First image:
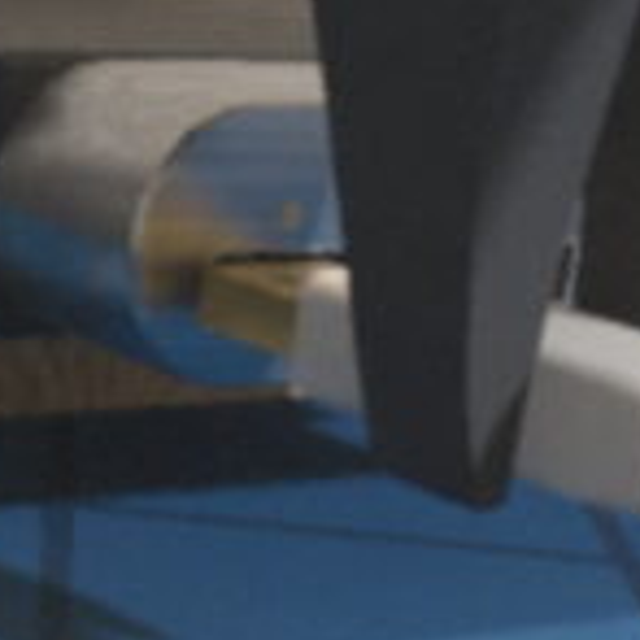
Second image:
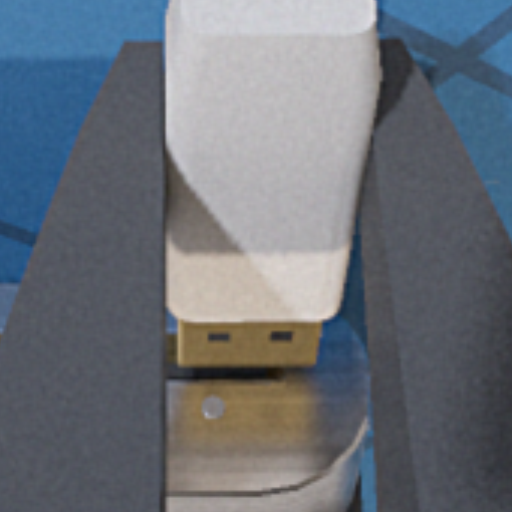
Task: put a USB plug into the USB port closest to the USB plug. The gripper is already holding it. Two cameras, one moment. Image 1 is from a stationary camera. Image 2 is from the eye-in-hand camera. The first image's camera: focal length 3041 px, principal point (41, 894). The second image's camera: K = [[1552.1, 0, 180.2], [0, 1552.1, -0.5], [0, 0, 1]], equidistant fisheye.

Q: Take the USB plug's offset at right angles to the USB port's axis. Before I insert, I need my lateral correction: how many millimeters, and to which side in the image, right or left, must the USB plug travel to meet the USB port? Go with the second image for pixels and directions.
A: 3.0 mm, left
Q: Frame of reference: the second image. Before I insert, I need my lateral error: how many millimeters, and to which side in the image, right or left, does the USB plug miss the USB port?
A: 3.0 mm, right
